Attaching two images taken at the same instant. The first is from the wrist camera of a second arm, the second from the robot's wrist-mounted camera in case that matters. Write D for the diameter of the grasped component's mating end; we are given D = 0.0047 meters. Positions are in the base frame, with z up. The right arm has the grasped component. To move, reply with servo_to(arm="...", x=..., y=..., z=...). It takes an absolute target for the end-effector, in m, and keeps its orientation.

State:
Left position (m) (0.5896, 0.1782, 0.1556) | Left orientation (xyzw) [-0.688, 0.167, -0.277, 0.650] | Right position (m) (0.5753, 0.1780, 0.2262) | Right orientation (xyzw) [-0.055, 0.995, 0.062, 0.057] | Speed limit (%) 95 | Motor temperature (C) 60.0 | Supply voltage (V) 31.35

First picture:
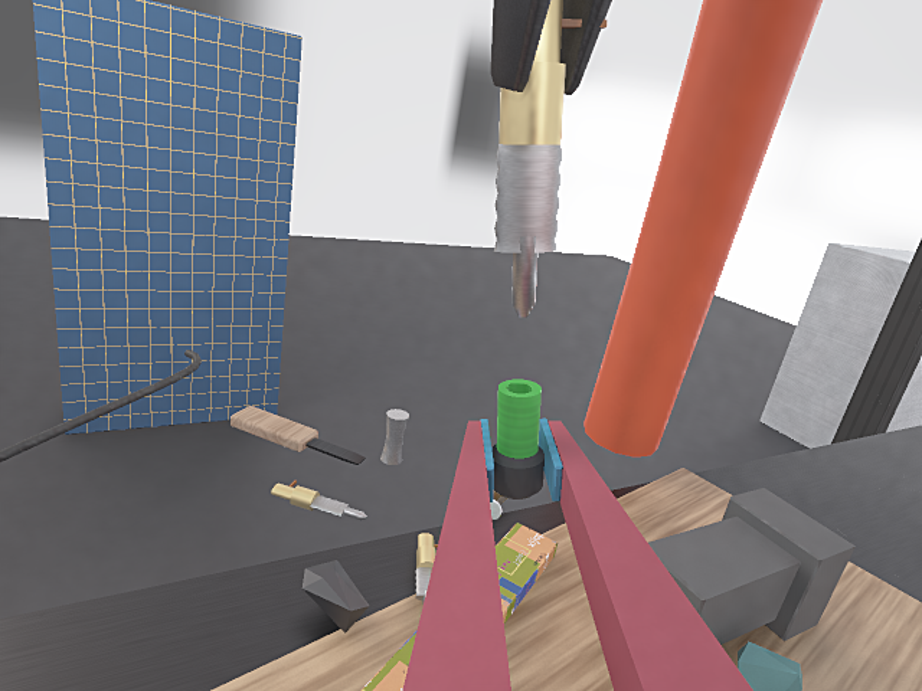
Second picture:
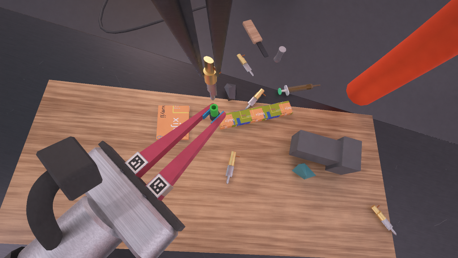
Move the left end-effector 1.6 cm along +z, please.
servo_to(arm="left", x=0.5896, y=0.1782, z=0.1716)
